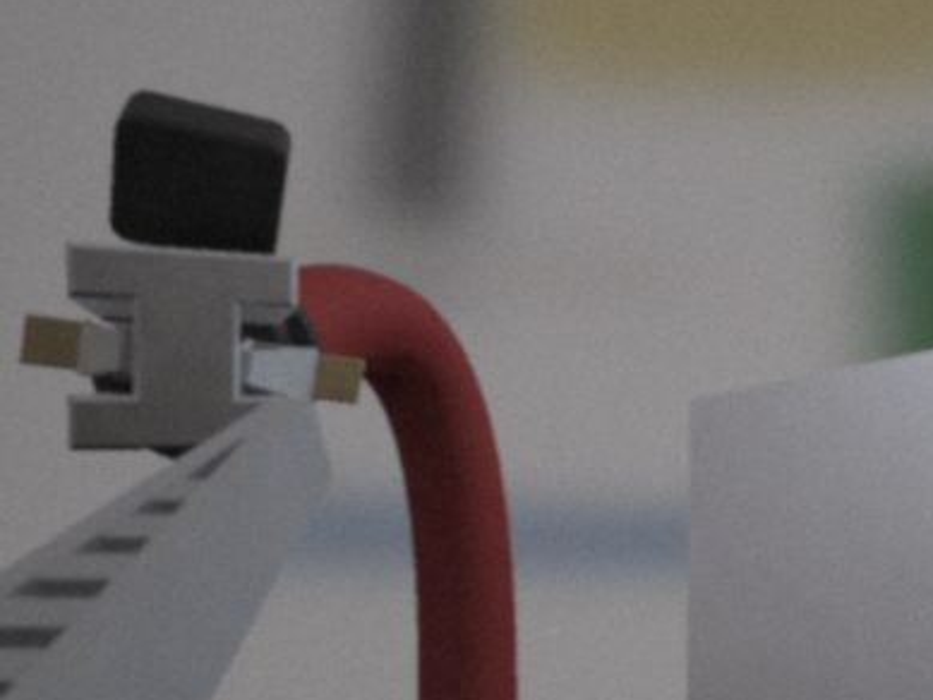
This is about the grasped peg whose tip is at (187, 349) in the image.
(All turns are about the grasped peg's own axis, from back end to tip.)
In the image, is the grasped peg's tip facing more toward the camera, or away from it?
toward
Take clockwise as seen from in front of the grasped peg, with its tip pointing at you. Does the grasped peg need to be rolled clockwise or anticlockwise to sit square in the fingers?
clockwise
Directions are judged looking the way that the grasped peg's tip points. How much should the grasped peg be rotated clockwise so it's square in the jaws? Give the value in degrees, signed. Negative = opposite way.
-7
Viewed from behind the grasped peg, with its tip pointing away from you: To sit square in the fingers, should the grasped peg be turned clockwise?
no
